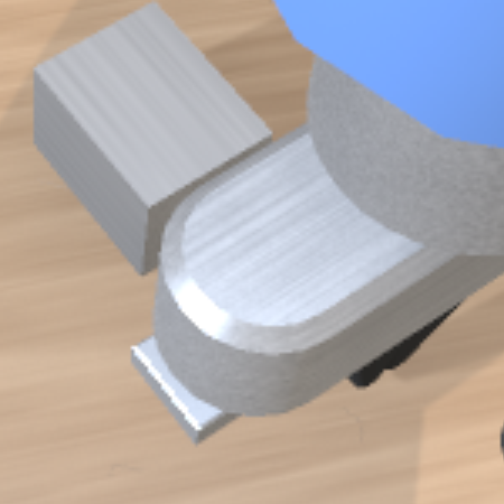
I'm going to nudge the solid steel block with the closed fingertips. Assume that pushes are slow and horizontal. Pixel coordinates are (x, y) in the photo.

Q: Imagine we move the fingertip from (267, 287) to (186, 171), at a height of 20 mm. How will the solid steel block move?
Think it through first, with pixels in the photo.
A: In the photo, it goes mostly up.
The center of mass is at (147, 138). Projected to the push's height, it's at (149, 119).
The push's line passes through the center of mass.
Pushing up, through the center of mass, slides it with almost no turn.
Answer: It slides along with almost no turn.
